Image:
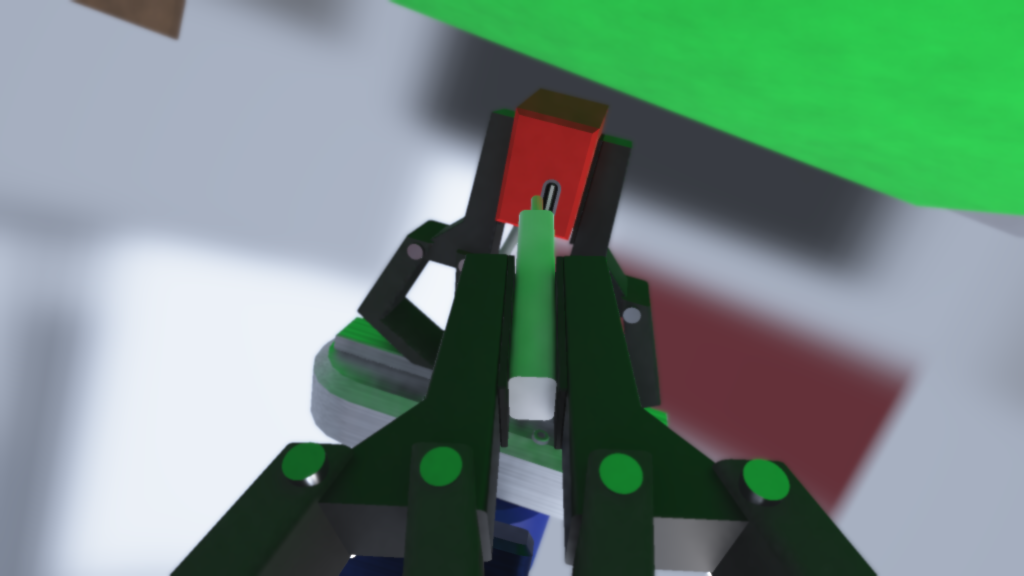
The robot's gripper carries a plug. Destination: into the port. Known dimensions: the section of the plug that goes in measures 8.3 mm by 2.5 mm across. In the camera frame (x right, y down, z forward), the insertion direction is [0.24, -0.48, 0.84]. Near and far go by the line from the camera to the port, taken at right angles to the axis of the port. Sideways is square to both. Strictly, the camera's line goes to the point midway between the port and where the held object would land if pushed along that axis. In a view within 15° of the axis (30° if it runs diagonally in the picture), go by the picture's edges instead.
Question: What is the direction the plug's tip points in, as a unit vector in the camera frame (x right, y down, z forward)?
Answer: [0.05, -0.68, 0.73]
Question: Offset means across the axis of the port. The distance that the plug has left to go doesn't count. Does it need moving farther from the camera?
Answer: Yes.
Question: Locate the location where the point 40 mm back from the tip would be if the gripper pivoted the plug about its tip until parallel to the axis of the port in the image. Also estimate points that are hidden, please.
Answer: (483, 306)
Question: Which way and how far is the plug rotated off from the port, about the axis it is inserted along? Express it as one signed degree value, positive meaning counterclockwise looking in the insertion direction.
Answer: +9.8°
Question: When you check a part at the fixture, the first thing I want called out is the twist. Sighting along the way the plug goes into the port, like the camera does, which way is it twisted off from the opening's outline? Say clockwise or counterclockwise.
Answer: counterclockwise
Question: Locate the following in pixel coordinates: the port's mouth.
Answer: (549, 200)
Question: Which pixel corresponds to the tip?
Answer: (536, 211)
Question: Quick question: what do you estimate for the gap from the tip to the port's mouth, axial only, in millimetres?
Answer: 10.6 mm
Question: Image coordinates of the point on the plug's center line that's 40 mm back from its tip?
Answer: (533, 356)
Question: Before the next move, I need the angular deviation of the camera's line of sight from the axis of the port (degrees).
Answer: 22.0 degrees
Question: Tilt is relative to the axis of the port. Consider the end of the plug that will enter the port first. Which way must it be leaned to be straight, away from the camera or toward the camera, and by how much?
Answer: Away from the camera, 7.8°
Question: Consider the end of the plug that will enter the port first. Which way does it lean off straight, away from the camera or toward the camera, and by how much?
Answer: Toward the camera, 7.8°
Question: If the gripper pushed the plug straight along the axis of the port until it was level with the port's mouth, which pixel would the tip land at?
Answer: (545, 194)
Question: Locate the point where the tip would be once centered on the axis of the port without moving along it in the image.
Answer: (540, 216)
